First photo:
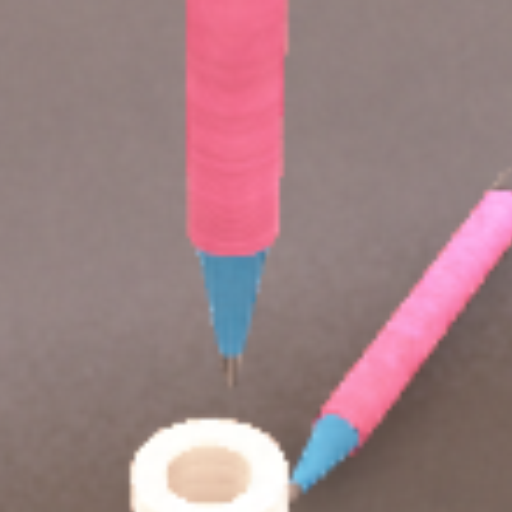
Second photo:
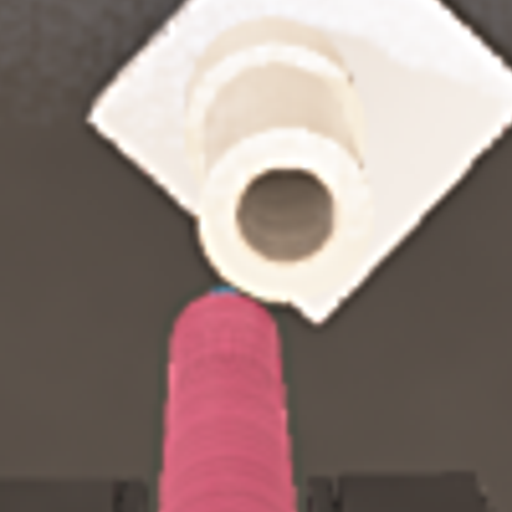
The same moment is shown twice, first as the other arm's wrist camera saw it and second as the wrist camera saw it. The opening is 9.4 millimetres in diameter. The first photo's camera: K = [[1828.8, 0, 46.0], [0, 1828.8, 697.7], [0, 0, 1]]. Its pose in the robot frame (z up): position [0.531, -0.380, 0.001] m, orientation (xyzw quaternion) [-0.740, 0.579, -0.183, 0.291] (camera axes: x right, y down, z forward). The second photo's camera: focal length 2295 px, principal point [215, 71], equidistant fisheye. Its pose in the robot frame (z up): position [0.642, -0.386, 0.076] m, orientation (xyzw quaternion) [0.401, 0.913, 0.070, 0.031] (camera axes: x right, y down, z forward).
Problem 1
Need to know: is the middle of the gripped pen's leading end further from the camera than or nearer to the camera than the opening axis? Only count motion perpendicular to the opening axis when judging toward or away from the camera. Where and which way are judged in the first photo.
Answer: Further
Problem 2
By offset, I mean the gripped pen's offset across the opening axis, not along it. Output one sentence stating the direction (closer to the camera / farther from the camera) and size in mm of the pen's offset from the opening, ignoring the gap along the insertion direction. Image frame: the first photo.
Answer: The pen is 7.7 mm farther from the camera.
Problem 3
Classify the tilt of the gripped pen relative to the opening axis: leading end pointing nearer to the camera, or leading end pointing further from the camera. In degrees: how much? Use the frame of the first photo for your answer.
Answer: 0 degrees
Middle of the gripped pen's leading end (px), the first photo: [230, 384]
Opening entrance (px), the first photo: [209, 471]
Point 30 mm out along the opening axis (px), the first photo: [210, 235]
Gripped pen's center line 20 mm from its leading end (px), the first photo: [233, 227]
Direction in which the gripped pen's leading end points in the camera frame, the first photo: [0.07, 0.64, 0.76]
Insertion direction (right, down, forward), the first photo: [0.07, 0.64, 0.76]
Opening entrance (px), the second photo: [286, 215]
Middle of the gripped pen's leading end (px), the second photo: [224, 286]
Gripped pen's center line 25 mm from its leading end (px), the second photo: [225, 361]
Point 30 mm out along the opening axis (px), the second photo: [298, 295]
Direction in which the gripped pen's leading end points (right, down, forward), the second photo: [0.00, -0.15, 0.99]
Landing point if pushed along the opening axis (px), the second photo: [224, 272]
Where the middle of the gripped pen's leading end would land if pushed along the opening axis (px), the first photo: [230, 422]
